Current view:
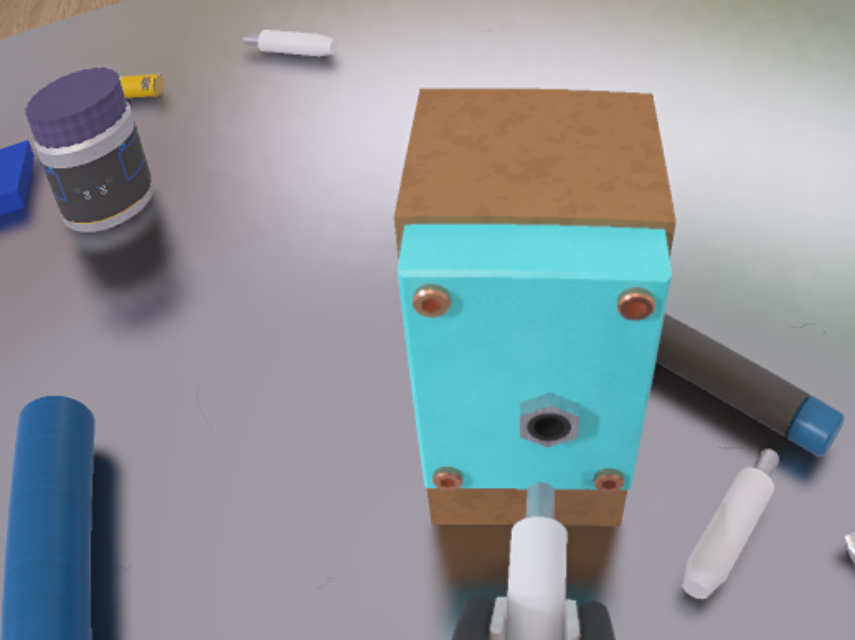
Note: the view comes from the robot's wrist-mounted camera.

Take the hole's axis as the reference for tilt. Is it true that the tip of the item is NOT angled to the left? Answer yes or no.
yes

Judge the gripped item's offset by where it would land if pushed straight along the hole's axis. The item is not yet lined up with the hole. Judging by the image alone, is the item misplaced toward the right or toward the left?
Toward the left

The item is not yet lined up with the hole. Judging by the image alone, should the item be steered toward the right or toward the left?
Toward the right

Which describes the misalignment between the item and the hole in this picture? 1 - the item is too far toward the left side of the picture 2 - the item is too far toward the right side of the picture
1

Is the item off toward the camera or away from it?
away

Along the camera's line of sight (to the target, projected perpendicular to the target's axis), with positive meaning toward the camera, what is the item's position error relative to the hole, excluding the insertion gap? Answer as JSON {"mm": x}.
{"mm": -13}

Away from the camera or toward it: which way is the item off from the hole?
away

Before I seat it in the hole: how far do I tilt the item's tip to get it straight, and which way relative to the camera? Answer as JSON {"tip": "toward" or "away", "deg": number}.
{"tip": "toward", "deg": 2.6}

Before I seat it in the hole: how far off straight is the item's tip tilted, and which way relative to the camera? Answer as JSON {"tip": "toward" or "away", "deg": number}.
{"tip": "away", "deg": 2.6}

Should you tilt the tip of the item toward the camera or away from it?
toward
